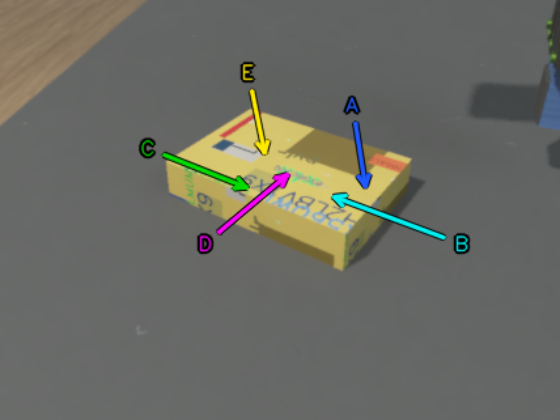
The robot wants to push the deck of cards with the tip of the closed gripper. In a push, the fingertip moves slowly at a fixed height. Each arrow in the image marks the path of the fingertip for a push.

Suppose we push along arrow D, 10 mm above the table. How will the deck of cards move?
It slides along with almost no turn.
